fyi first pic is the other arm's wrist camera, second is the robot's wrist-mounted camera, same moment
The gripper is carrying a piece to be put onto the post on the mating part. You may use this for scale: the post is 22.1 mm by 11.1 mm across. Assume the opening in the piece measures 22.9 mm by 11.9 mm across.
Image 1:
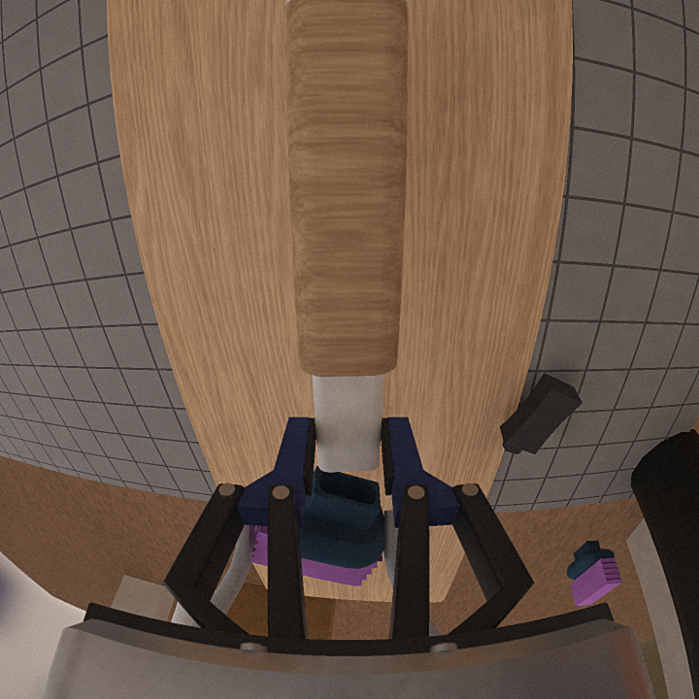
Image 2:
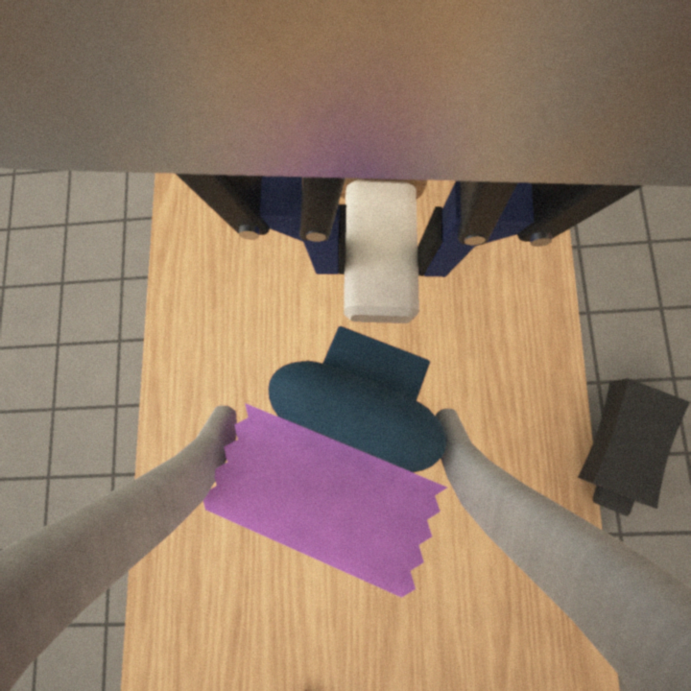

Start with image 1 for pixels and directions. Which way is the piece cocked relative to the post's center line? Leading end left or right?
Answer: right
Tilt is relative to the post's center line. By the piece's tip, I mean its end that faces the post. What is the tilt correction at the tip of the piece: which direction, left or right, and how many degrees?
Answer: Left, 21°
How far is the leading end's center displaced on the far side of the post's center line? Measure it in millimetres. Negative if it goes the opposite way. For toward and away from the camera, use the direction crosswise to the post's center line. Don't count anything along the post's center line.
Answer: -2.7
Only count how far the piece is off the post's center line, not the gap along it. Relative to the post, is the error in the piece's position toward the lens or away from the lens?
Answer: Toward the lens
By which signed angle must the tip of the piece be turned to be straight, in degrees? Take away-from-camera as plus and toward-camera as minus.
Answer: -2°
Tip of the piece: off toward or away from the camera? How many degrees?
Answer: Away, 2°
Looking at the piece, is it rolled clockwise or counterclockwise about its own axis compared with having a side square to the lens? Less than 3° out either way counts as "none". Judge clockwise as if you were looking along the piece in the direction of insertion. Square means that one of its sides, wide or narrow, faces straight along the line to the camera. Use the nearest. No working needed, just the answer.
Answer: clockwise
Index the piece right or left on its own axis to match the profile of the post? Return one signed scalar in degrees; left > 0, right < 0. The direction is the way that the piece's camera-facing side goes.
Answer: -3
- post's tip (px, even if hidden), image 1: [348, 464]
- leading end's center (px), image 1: [348, 487]
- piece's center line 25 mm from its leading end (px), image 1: [326, 524]
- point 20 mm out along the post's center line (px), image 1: [348, 498]
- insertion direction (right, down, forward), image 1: [0.00, -0.88, -0.48]
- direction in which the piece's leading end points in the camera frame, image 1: [0.36, -0.83, -0.42]
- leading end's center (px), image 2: [382, 350]
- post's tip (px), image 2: [381, 319]
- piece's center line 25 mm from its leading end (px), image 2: [349, 432]
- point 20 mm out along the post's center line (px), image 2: [381, 386]
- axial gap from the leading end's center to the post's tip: 10.1 mm
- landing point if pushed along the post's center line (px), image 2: [381, 316]
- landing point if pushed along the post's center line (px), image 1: [348, 469]
